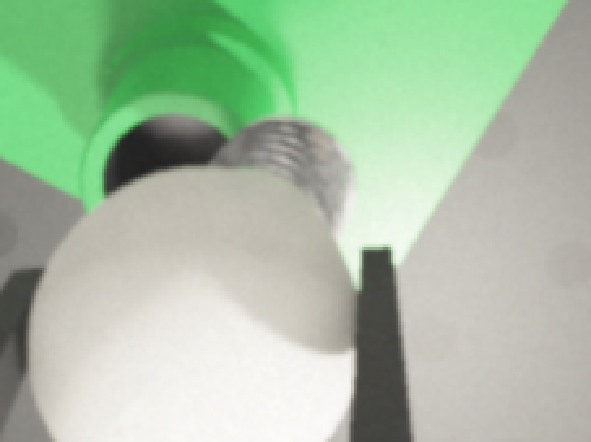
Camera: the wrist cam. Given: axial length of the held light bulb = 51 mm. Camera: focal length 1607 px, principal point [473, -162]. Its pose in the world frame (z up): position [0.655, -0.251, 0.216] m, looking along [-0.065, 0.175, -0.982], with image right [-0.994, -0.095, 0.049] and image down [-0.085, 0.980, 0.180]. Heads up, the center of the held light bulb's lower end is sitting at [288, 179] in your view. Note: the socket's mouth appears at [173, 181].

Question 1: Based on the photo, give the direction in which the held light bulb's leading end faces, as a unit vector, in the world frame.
[-0.17, -0.03, -0.99]
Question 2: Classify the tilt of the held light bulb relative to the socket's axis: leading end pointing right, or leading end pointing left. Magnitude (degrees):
right, 9°
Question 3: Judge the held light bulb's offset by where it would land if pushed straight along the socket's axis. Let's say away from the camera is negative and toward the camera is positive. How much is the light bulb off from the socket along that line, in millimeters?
+7.6 mm
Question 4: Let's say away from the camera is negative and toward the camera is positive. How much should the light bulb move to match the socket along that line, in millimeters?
-7.6 mm
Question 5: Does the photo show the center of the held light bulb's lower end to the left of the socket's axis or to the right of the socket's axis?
right
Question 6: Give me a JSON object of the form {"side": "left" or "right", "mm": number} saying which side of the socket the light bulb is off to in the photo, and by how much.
{"side": "right", "mm": 13.0}
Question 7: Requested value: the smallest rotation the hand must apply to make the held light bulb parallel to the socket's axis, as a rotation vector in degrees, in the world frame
[2, -10, 0]
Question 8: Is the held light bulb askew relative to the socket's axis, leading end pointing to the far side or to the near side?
near side
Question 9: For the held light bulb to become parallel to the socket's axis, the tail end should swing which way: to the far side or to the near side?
near side
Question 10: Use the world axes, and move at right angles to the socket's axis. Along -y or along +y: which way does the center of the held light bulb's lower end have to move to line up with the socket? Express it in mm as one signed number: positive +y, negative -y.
5.3
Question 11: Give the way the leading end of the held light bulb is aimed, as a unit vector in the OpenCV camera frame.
[0.12, -0.19, 0.97]
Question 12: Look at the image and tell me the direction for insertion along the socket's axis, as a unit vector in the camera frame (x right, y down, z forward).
[-0.05, -0.18, 0.98]
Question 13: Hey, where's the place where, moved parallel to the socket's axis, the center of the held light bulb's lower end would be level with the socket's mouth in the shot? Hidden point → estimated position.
[293, 148]
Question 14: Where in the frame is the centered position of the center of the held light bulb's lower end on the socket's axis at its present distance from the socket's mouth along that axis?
[162, 214]
